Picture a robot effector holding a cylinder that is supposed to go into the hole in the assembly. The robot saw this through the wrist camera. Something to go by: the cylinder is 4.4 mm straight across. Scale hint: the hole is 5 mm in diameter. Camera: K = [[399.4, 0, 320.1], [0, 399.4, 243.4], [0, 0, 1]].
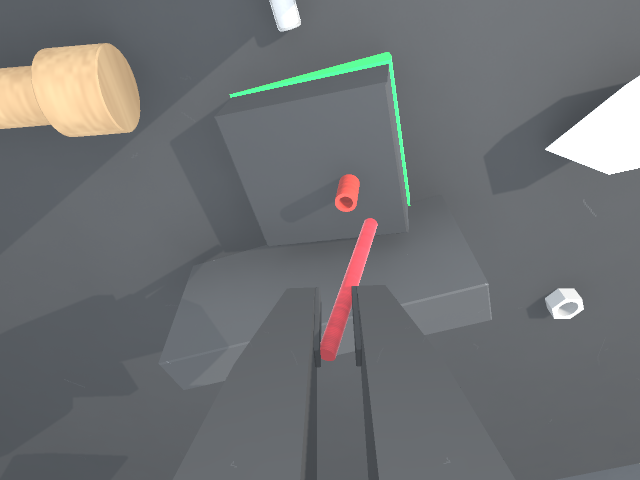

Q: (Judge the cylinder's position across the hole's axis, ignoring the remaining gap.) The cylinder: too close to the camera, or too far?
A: Too close

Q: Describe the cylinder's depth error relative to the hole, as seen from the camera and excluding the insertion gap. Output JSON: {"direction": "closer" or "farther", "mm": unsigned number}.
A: {"direction": "closer", "mm": 1}

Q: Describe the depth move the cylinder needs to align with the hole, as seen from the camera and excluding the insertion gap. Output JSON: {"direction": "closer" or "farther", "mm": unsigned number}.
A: {"direction": "farther", "mm": 1}

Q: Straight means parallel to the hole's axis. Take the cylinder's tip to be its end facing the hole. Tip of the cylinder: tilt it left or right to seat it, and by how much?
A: Left by 8°

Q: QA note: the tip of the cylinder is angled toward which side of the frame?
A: Right

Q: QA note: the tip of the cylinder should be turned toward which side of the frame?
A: Left

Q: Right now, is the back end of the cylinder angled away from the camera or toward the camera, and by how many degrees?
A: Away from the camera, 2 degrees

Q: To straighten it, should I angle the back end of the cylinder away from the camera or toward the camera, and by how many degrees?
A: Toward the camera, 2 degrees

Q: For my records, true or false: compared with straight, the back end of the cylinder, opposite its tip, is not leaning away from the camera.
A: False

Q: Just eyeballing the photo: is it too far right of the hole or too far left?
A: It's too far right.
